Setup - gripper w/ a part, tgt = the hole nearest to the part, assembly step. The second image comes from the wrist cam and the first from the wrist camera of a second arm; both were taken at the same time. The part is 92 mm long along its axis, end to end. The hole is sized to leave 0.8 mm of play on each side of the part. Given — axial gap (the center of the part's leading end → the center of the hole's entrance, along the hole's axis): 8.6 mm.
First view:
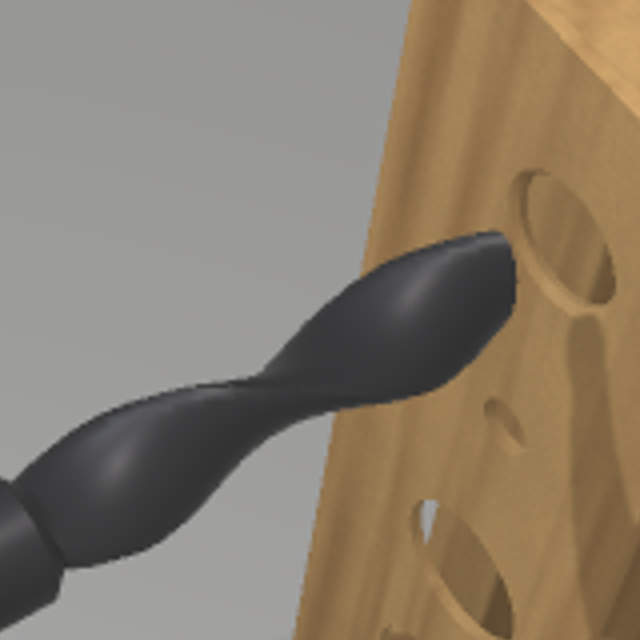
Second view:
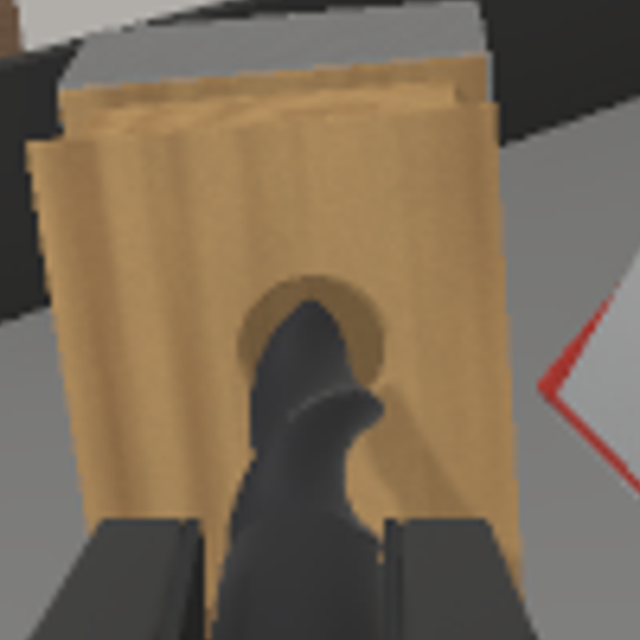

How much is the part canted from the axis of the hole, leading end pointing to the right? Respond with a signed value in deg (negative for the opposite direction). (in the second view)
0

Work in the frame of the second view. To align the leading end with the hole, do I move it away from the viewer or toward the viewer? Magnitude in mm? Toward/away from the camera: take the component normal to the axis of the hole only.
2.1 mm away

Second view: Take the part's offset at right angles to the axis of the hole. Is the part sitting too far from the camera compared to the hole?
No

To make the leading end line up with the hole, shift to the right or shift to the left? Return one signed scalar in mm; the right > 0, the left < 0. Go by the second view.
-0.6

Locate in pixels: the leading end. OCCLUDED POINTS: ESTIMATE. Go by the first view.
(497, 279)

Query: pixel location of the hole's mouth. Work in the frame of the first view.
(560, 245)

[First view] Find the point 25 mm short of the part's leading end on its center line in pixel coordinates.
(276, 399)

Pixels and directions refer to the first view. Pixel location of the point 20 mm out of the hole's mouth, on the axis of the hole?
(390, 338)

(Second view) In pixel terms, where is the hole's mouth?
(315, 351)

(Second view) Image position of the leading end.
(320, 360)

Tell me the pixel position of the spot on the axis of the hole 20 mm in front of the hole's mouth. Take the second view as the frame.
(309, 421)

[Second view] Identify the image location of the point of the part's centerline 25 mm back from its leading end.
(313, 454)

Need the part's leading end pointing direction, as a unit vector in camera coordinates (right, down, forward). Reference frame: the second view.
[0.00, -0.47, 0.88]

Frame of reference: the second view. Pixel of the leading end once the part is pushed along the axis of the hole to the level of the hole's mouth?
(322, 332)

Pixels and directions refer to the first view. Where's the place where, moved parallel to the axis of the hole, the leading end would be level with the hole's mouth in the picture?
(570, 239)
